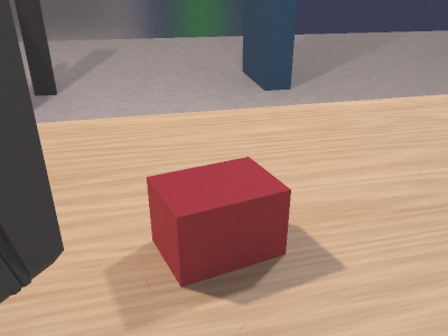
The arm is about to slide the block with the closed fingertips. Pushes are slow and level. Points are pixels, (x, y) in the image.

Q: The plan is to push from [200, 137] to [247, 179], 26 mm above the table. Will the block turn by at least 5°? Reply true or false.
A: true
